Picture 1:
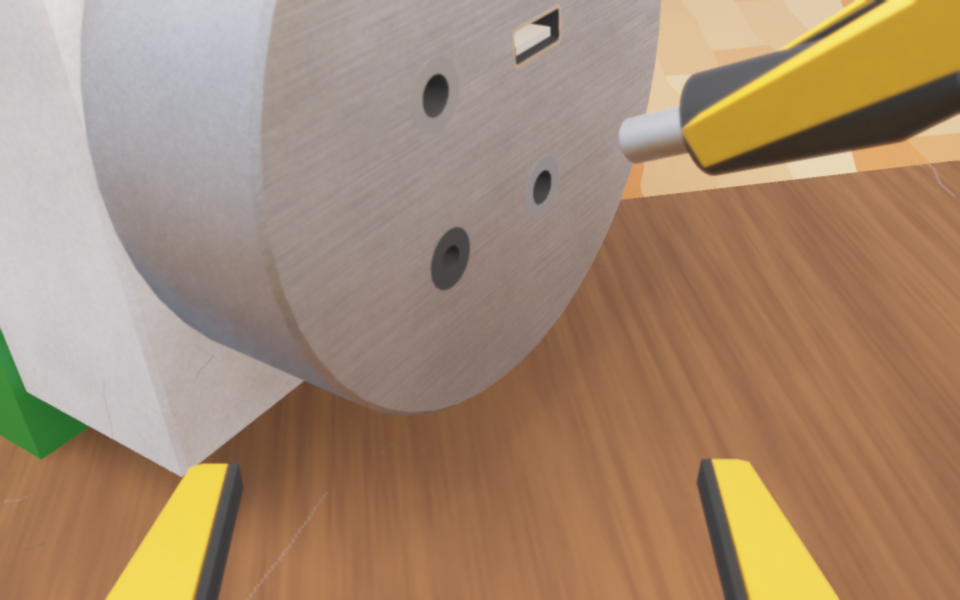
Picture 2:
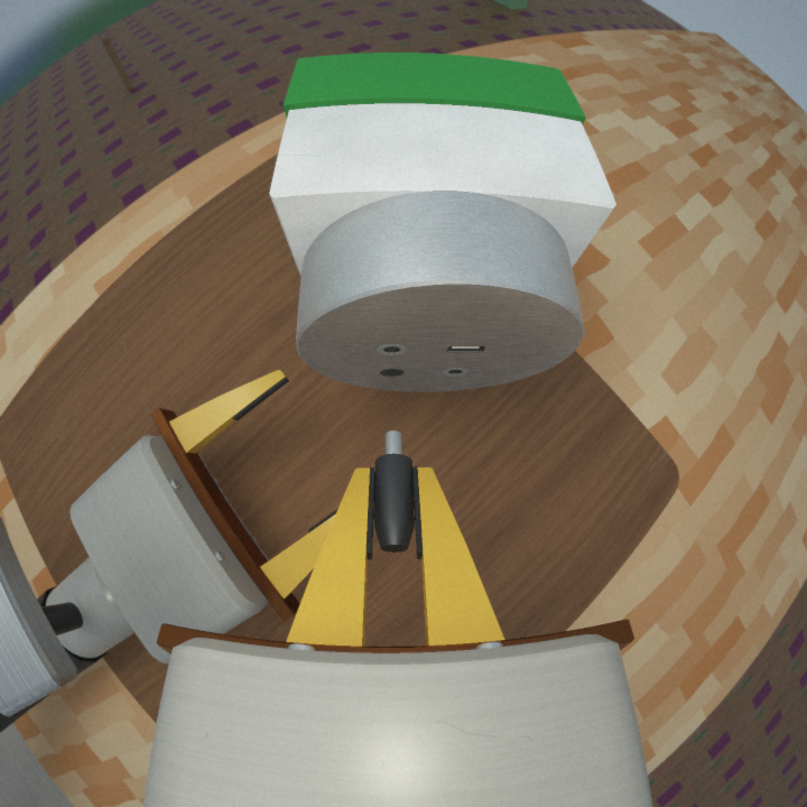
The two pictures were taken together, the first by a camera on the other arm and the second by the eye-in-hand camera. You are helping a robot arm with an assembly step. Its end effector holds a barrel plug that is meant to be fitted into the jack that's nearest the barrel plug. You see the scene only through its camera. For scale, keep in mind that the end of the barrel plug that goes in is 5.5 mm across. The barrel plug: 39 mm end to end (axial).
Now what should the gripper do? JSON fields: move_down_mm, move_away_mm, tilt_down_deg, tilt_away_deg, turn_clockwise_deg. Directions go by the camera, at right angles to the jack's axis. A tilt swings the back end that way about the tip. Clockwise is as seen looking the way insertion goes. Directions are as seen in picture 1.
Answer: {"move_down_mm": -0.5, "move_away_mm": -0.3, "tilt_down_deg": 21, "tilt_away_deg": 12, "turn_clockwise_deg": 0}
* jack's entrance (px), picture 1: (435, 95)
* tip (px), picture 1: (627, 142)
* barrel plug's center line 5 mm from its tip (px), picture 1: (662, 134)
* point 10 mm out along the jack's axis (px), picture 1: (497, 109)
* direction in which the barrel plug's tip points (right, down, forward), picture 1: [-0.72, 0.07, 0.69]
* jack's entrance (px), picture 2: (391, 349)
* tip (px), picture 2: (393, 433)
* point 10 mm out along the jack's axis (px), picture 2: (392, 377)
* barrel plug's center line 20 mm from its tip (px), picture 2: (393, 489)
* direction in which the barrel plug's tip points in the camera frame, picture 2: [-0.01, -0.79, 0.61]
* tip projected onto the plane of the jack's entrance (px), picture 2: (391, 350)
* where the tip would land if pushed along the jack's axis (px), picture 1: (436, 100)

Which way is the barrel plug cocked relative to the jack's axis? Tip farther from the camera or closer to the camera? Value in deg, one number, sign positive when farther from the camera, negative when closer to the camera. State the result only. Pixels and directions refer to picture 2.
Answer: 23.8
